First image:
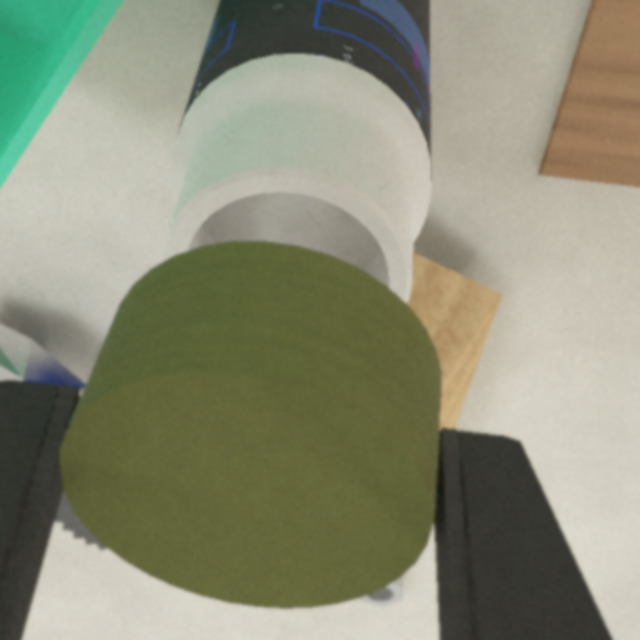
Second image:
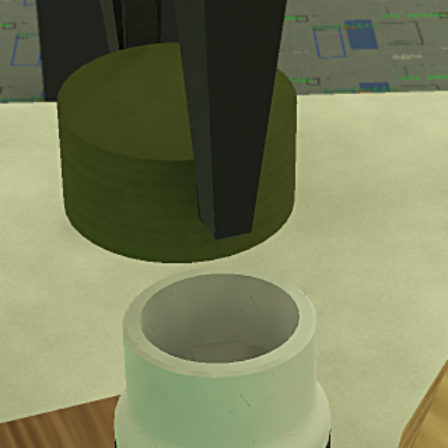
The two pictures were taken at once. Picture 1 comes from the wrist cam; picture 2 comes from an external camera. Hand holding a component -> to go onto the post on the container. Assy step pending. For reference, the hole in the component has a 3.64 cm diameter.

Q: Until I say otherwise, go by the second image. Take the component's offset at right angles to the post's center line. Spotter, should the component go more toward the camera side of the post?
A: No

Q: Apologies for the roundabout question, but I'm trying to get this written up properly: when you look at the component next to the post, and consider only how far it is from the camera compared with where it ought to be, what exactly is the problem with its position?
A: It's too close to the camera

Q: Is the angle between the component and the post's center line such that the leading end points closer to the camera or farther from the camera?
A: Farther

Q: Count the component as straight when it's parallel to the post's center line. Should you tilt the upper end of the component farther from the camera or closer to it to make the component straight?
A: farther
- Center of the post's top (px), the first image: [287, 280]
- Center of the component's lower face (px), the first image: [274, 377]
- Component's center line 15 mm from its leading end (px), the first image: [252, 474]
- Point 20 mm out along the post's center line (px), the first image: [272, 381]
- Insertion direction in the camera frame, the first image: [0.07, -0.77, 0.64]
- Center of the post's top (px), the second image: [219, 316]
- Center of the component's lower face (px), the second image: [180, 197]
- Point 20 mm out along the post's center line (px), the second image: [217, 220]
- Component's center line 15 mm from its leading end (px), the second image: [178, 121]
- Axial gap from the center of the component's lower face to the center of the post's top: 25.5 mm
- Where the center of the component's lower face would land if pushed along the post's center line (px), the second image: [185, 322]
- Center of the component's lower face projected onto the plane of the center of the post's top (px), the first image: [294, 243]
